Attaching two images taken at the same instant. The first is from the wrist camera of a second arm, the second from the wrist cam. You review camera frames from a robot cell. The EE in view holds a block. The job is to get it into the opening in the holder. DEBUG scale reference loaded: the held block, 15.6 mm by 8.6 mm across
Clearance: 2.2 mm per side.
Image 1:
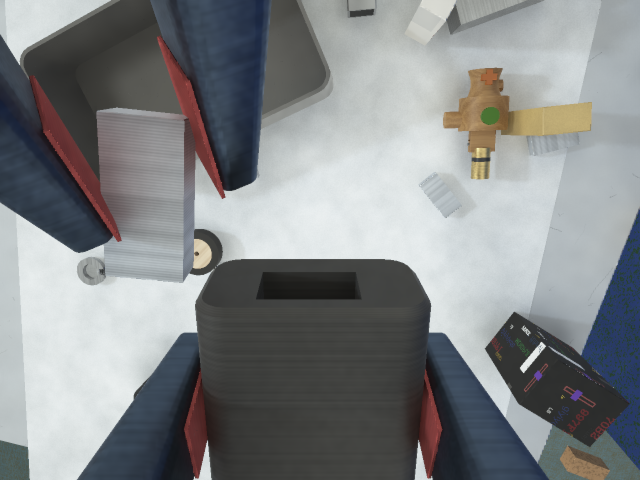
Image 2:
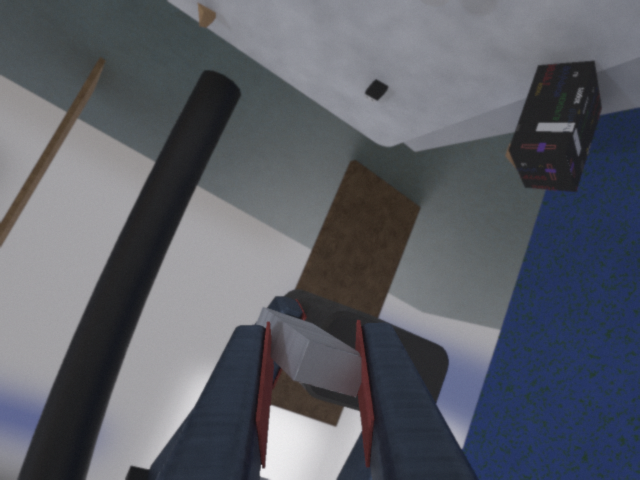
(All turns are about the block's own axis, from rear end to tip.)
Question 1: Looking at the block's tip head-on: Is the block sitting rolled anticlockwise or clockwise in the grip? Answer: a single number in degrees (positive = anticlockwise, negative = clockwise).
24
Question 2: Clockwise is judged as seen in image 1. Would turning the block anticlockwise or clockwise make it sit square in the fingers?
anticlockwise
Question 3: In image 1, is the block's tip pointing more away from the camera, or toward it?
away
